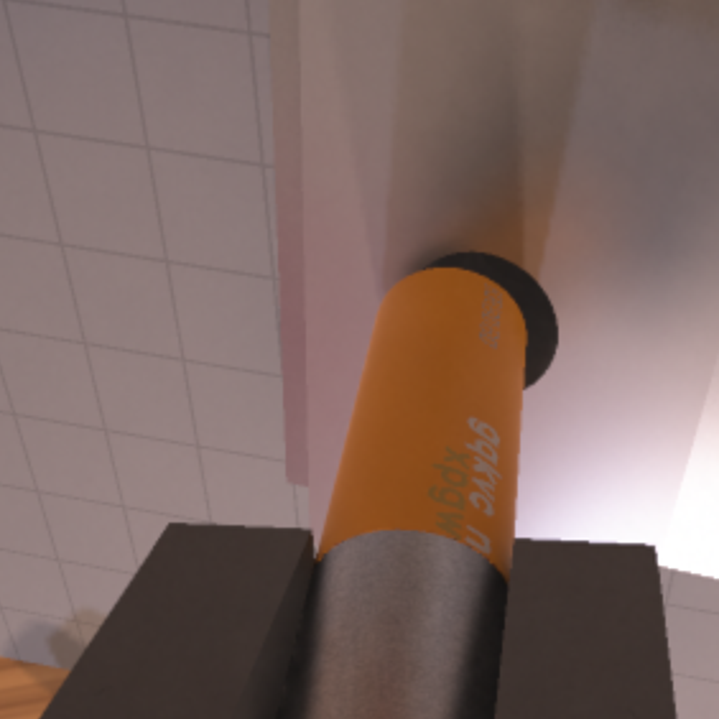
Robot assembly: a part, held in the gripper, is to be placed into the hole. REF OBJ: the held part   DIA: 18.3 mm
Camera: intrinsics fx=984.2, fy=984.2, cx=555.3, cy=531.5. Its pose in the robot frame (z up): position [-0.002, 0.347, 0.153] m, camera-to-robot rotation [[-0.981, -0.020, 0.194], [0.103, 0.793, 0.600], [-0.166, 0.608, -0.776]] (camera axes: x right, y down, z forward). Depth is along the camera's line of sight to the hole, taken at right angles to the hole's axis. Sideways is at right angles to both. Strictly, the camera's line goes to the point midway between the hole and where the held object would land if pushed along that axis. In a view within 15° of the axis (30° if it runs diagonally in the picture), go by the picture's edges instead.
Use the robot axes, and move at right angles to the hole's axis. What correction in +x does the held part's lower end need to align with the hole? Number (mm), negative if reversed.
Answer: -3.1
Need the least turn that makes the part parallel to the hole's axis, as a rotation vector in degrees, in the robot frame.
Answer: [8, 8, 0]
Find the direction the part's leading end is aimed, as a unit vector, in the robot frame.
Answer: [0.14, -0.14, -0.98]
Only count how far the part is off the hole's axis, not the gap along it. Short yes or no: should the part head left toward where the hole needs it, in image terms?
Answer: No
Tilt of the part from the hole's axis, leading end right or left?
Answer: Left
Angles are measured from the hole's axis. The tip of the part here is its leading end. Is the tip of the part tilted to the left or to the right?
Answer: The tip is tilted to the left.
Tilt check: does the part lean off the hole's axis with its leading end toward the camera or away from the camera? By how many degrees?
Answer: Toward, 2 degrees
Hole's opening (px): [480, 328]
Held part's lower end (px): [451, 332]
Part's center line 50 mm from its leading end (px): [401, 662]
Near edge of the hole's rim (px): [514, 263]
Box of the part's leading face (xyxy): [376, 265, 526, 392]
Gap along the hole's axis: 2.0 mm
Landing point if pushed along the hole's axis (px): [455, 325]
